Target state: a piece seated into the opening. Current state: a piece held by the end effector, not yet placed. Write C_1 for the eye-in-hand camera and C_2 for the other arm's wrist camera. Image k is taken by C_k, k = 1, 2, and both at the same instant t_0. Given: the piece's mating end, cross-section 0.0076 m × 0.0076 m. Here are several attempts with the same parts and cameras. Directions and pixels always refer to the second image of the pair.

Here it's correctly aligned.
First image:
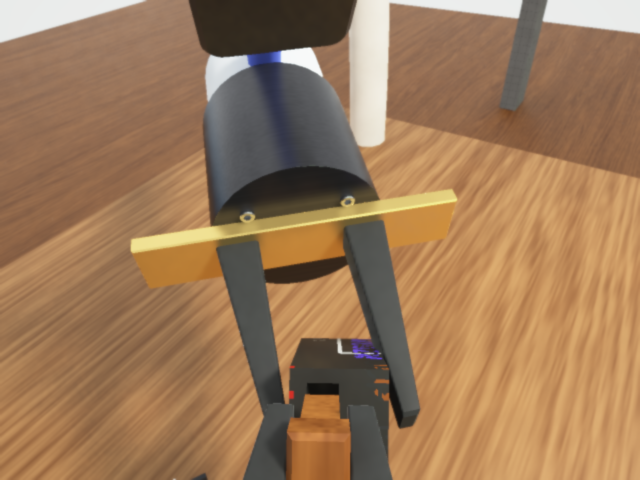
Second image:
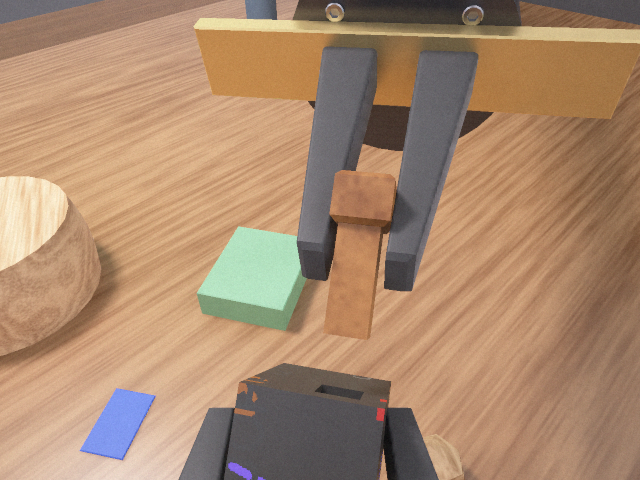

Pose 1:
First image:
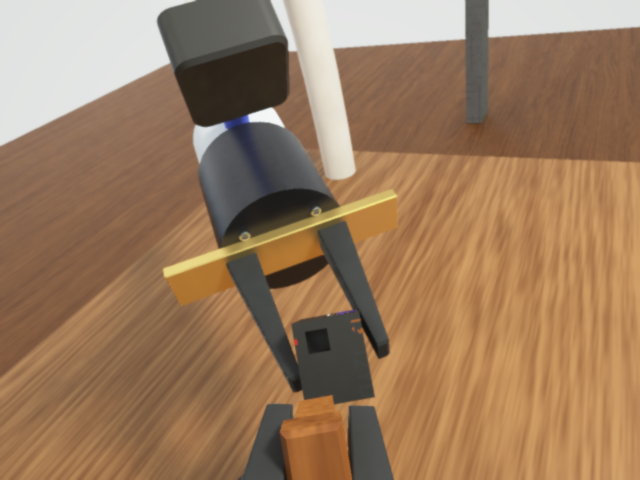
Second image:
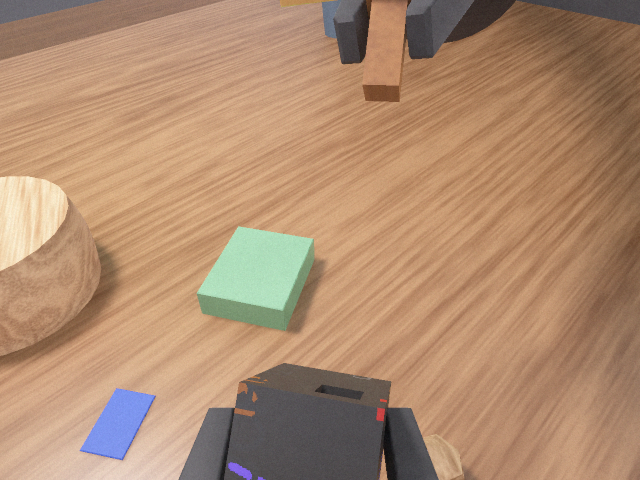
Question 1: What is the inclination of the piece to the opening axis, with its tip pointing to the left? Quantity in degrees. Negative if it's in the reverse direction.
-1
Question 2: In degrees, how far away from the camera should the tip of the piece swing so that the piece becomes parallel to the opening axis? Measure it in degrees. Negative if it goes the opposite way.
2
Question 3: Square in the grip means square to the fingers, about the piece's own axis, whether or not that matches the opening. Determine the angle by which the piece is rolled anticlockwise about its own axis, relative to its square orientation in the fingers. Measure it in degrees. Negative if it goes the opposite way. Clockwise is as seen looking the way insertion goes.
11
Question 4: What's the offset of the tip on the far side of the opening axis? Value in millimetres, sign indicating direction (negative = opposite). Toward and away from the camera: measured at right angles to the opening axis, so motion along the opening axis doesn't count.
11.7
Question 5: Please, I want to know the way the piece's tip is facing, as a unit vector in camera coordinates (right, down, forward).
[-0.12, 0.98, -0.15]

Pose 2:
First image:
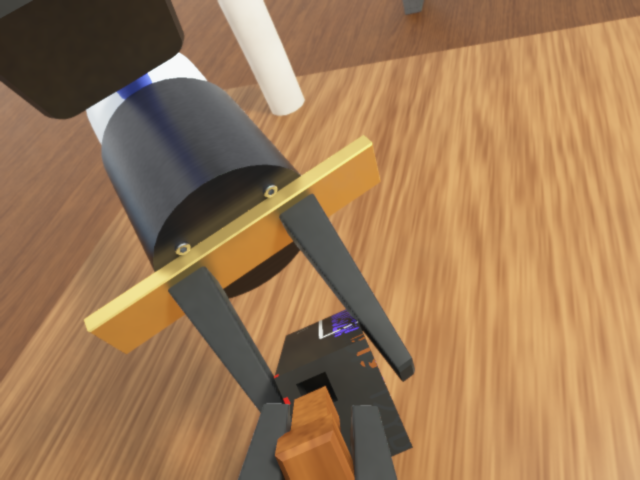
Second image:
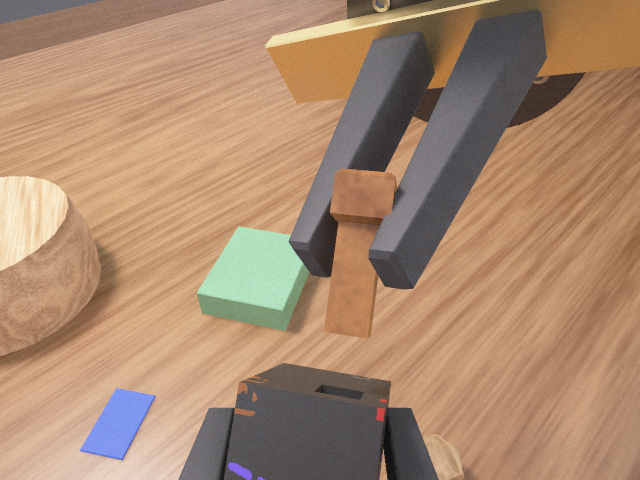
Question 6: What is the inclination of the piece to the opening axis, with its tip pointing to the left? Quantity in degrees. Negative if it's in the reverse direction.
0
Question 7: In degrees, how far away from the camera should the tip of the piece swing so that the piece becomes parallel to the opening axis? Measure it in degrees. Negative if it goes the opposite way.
0
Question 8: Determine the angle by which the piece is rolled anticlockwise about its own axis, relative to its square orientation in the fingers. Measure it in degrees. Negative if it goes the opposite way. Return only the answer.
24
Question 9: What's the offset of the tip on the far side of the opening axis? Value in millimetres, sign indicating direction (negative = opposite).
0.0
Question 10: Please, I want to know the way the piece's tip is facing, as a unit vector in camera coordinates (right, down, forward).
[-0.14, 0.98, -0.11]
